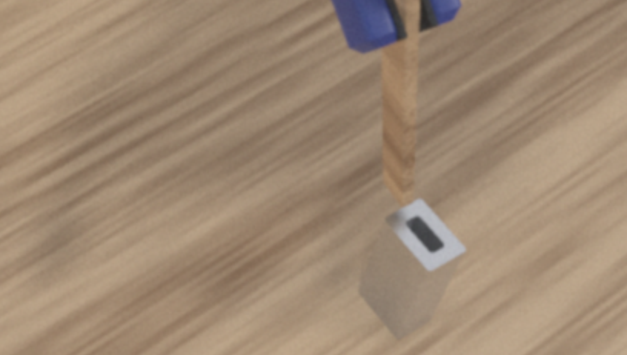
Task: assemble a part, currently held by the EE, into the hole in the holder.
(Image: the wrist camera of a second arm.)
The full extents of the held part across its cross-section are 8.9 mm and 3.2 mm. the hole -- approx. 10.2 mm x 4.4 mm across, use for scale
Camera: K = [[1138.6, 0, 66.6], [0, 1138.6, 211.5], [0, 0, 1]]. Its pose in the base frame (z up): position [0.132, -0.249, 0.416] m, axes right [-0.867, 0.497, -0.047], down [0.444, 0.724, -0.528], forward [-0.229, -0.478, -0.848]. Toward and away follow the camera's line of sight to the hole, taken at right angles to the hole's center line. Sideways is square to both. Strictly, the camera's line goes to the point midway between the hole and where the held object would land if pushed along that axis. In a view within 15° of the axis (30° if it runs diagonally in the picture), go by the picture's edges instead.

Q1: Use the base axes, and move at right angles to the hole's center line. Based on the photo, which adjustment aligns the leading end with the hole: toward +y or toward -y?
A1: +y

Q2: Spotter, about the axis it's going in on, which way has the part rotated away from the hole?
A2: Clockwise

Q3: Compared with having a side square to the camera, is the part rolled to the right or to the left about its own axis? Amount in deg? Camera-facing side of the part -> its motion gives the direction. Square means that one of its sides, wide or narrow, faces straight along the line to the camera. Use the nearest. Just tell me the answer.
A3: Right, 31°

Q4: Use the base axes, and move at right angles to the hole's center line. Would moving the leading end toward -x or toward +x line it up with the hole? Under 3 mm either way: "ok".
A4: ok

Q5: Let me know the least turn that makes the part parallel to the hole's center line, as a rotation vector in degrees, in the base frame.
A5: [-4, -10, 0]

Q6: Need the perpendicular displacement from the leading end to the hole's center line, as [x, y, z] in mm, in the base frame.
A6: [0.1, 11.1, 0.0]

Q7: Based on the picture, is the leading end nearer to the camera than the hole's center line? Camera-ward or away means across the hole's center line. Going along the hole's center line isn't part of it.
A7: No

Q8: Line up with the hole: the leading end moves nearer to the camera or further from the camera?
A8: Nearer

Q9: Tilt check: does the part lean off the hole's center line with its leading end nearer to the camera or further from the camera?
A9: Further

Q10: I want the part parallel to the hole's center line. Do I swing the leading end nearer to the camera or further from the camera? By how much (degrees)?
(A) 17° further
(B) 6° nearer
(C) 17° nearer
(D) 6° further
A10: B

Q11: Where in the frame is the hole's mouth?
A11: [424, 234]

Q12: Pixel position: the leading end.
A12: [398, 191]

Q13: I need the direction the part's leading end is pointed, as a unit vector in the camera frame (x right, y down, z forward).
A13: [0.24, 0.49, 0.84]

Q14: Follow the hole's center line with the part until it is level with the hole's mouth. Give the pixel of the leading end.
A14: [395, 199]

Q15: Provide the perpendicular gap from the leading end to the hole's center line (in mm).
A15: 11.1 mm
